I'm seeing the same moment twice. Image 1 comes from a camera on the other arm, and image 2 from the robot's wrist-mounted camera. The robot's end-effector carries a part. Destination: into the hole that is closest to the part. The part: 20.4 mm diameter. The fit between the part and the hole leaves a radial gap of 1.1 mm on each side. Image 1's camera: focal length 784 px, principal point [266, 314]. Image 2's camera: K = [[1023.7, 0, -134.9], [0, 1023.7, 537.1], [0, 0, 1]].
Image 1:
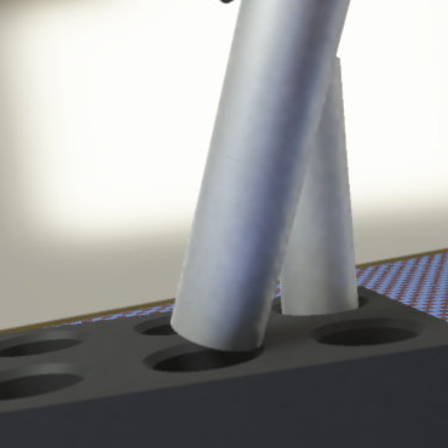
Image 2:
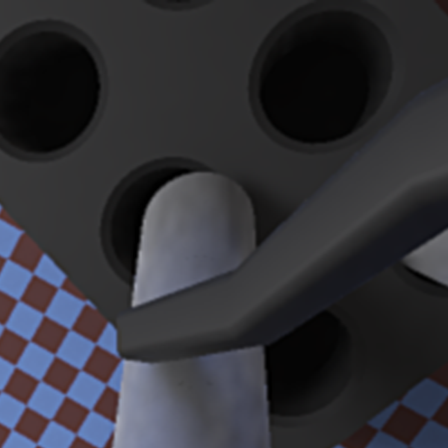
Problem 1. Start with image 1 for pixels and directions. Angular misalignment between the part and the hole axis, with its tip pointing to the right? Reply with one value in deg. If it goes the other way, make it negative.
-18
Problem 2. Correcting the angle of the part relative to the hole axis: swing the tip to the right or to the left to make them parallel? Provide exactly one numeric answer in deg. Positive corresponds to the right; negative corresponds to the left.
18
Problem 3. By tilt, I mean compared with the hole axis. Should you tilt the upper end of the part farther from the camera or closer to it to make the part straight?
farther
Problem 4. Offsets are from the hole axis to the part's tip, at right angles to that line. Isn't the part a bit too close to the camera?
No
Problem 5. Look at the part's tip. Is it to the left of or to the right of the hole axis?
right
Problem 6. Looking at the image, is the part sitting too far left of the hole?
No
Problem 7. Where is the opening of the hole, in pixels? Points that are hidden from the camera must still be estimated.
[204, 354]
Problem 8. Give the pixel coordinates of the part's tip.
[216, 331]
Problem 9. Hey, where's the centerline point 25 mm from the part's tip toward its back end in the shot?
[242, 221]
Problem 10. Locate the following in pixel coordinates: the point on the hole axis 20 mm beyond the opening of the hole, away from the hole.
[193, 261]
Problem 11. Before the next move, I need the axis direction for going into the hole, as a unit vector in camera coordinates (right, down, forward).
[0.09, 0.98, 0.20]
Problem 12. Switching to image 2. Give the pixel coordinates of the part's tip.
[197, 225]
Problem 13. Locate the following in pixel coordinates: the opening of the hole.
[167, 227]
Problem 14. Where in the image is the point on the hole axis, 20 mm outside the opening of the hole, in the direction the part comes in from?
[158, 230]
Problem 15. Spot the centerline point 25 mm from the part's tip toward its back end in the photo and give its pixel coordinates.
[195, 280]
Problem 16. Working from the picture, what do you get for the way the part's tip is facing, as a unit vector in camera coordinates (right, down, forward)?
[0.26, -0.62, 0.75]
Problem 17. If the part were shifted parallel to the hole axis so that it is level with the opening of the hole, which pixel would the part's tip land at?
[198, 224]
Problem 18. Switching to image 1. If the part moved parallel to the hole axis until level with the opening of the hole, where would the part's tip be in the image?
[218, 347]
